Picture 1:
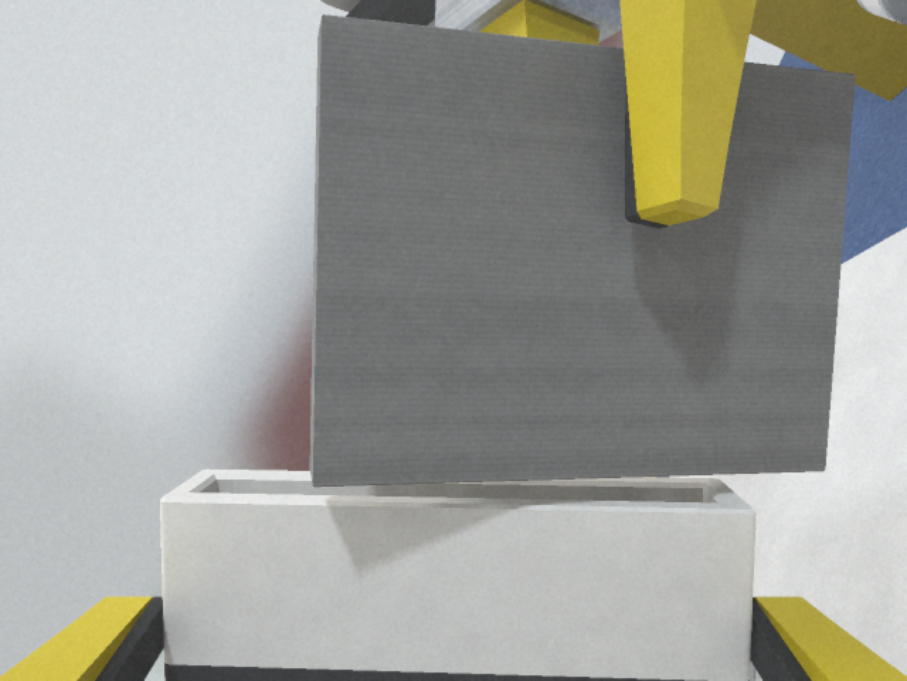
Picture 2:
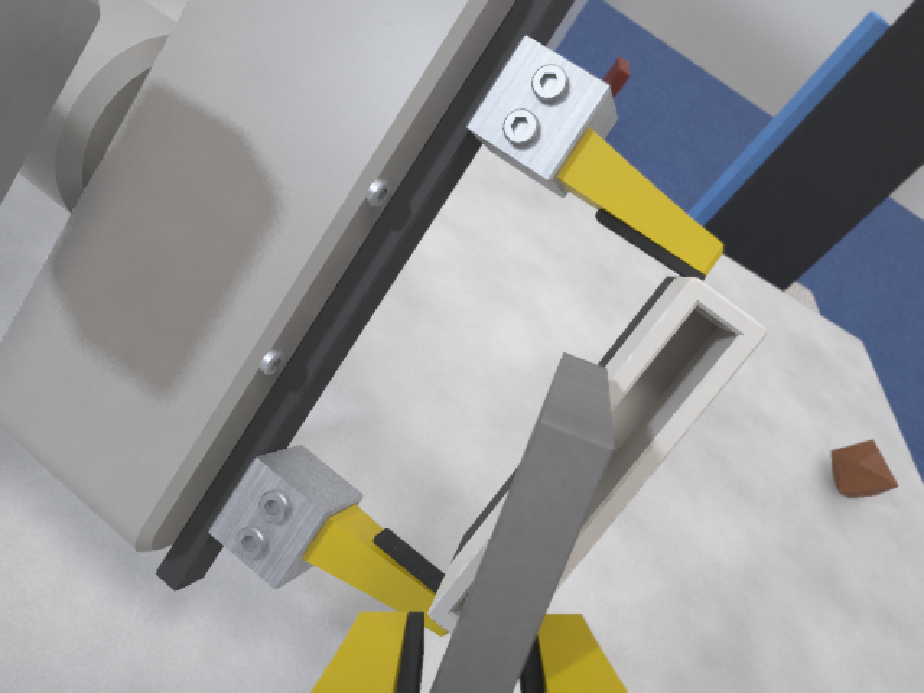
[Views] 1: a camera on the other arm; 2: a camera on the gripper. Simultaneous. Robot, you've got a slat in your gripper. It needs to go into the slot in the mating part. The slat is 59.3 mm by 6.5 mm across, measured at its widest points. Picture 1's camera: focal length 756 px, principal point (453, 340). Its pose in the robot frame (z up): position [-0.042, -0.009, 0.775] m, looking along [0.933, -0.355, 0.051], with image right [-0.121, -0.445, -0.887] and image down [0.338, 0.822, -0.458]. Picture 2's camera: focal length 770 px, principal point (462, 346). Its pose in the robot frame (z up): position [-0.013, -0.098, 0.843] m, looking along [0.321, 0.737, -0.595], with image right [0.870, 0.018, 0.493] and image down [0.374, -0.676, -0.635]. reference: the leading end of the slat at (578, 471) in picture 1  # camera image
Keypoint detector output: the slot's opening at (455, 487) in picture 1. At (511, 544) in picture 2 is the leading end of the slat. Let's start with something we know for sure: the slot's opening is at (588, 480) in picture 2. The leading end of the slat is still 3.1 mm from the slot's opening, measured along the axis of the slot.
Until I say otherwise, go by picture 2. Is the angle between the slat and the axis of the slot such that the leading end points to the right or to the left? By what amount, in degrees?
1° right
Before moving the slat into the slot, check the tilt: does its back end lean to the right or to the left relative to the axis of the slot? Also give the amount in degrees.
1° left
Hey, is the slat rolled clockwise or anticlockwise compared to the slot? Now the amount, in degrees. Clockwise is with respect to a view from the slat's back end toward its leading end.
16° anticlockwise
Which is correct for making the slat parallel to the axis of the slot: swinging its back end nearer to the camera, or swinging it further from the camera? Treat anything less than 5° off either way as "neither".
neither
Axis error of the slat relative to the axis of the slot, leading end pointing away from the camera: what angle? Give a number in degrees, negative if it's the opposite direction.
-1
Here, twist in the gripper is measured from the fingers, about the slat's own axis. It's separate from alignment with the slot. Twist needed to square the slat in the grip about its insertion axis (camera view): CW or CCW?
CCW
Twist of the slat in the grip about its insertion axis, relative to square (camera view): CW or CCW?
CW
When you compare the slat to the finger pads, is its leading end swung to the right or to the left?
Right
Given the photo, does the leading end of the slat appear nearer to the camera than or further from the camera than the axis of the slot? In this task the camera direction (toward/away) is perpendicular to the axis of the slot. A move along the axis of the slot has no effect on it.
Further
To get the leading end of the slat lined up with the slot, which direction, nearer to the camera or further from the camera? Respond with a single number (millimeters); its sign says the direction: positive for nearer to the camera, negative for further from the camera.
10.6
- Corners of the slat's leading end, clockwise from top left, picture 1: (309, 470), (788, 458), (825, 471), (312, 487)
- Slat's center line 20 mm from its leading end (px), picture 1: (587, 293)
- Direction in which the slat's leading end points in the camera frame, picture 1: [-0.03, 1.00, 0.08]
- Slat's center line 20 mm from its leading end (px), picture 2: (494, 604)
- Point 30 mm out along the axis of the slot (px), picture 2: (590, 553)
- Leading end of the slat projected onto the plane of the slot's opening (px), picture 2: (513, 536)
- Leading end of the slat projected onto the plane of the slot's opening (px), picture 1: (578, 498)
